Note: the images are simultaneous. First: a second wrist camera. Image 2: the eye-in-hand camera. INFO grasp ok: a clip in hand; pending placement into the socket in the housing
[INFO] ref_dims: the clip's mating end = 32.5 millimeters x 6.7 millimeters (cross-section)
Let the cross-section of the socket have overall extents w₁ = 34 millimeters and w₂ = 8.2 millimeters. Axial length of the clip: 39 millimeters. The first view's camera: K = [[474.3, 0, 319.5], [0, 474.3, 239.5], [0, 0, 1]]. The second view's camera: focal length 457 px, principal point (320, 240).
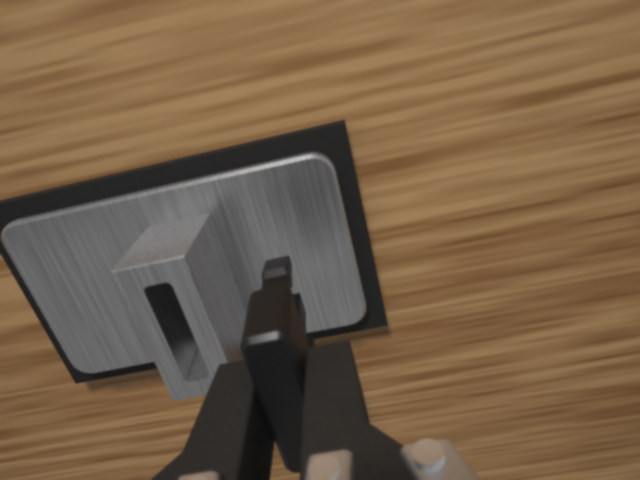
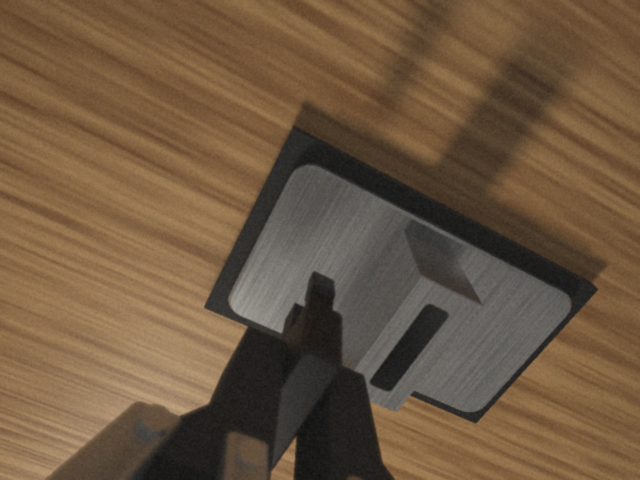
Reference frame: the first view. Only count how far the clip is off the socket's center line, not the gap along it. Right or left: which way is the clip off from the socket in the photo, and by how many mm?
Right, 27.5 mm

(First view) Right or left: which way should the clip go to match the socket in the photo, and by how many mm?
Left, 27.5 mm

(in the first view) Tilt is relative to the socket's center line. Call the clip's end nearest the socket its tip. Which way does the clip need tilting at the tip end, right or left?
Right

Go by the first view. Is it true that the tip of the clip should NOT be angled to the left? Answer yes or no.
yes

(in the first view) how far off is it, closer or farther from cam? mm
closer, 20.8 mm

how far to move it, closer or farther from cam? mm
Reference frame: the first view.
farther, 20.8 mm

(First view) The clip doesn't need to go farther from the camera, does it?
Yes, it does.
